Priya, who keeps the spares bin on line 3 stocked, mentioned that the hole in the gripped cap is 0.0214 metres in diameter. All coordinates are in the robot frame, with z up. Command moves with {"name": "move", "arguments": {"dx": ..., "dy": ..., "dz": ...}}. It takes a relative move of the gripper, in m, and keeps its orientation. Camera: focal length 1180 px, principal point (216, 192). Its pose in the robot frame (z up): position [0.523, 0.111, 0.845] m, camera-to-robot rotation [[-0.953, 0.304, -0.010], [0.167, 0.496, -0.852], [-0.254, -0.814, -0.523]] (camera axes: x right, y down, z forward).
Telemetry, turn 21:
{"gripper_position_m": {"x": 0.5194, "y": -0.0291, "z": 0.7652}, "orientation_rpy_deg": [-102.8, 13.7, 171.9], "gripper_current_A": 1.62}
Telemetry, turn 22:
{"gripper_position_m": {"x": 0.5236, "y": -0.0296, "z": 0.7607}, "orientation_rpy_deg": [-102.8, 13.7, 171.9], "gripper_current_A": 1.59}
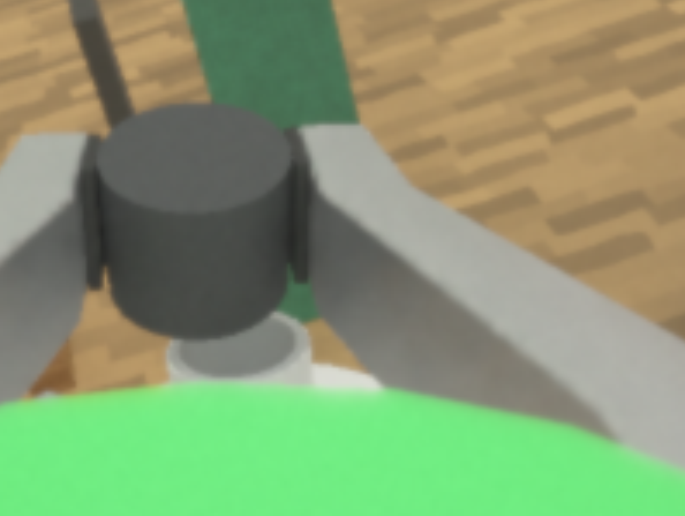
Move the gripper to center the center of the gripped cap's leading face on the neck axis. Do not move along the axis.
{"name": "move", "arguments": {"dx": -0.0038, "dy": 0.0049, "dz": 0.0000}}
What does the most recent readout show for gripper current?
1.59 A
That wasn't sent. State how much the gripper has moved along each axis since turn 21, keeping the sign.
{"x": 0.0042, "y": -0.0005, "z": -0.0045}
